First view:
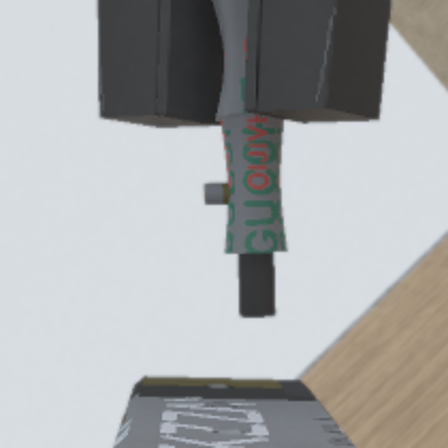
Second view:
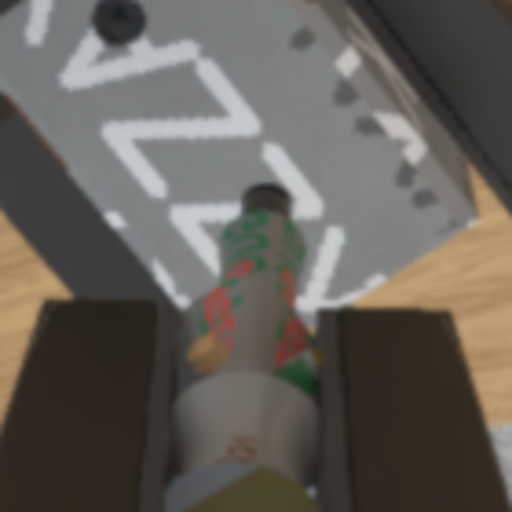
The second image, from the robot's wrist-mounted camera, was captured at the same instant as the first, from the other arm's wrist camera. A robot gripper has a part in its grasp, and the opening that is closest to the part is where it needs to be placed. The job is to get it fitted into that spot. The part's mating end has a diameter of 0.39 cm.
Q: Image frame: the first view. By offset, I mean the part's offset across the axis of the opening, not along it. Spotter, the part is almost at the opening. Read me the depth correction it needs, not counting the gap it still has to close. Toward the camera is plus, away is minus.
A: +4.3 mm
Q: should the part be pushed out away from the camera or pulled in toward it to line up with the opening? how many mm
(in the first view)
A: pulled in toward the camera, 4.3 mm
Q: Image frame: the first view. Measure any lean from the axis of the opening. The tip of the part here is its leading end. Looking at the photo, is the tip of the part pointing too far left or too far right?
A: It's pointing too far right.
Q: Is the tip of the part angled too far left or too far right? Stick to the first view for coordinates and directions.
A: Too far right
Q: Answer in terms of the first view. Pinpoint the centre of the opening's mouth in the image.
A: [229, 430]
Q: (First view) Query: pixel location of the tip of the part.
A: [257, 316]
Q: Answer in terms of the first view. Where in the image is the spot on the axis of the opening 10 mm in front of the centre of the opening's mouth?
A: [231, 335]
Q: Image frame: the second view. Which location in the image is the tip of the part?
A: [265, 210]
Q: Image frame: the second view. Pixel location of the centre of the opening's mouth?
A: [266, 207]
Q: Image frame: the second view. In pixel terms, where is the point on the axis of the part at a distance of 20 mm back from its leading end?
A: [254, 339]
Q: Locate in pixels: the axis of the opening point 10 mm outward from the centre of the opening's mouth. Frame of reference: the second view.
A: [267, 259]
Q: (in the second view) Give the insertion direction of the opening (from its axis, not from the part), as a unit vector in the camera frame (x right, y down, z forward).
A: [0.02, -0.40, 0.92]
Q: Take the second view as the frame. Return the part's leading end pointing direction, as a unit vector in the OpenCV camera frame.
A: [0.06, -0.44, 0.90]
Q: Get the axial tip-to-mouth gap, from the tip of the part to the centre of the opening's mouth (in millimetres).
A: 11.8 mm
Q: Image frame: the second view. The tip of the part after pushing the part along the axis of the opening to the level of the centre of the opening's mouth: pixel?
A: [264, 151]
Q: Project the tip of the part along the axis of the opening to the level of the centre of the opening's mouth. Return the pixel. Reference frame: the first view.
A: [254, 425]
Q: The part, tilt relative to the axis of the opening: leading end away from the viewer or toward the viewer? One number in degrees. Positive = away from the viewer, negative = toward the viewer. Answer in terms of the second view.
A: -2
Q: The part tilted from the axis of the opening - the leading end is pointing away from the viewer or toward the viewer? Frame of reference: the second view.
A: toward
